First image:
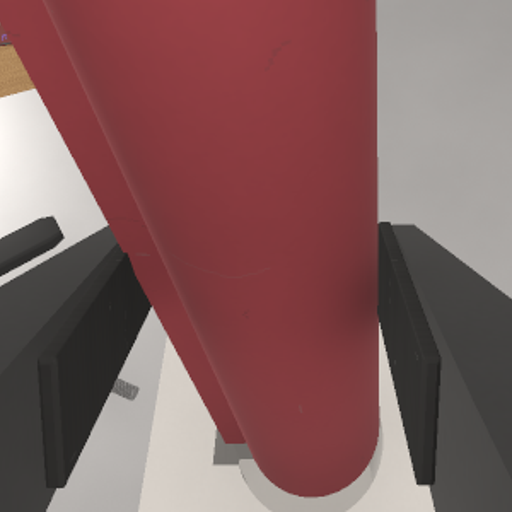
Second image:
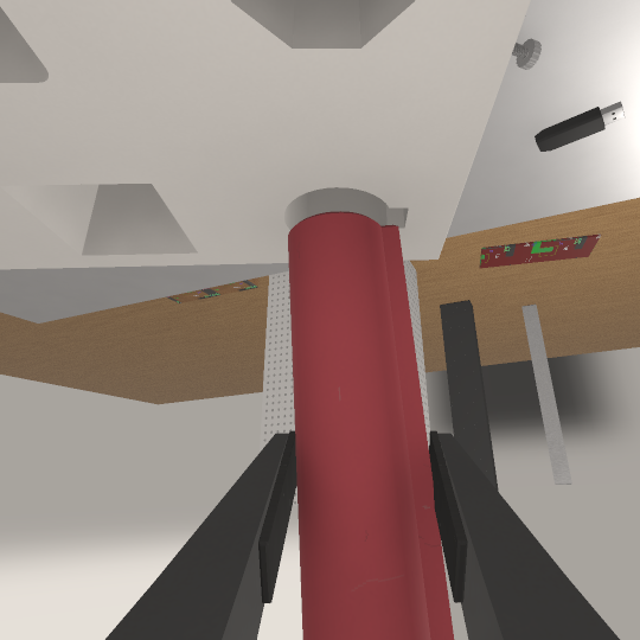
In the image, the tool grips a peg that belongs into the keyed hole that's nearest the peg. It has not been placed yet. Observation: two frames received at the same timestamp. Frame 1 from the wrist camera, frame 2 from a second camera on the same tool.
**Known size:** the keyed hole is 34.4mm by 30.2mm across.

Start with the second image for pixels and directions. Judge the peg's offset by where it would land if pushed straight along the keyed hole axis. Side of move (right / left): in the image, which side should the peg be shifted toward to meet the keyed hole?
Right
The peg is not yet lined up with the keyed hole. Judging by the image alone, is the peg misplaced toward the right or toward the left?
Toward the left
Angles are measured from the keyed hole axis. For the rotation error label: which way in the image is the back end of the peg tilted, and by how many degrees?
Right, 4°
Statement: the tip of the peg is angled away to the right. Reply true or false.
false
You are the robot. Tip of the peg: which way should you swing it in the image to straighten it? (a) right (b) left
a
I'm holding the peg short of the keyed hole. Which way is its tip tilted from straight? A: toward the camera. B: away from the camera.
A
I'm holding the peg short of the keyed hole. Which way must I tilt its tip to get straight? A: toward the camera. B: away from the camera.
B
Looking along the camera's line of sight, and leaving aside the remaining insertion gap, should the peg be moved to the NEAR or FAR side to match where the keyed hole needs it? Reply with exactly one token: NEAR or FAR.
NEAR
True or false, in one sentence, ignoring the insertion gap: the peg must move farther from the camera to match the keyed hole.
False, it must not move farther from the camera.
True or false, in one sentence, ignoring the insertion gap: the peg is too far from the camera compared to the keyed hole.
True, it is too far from the camera.
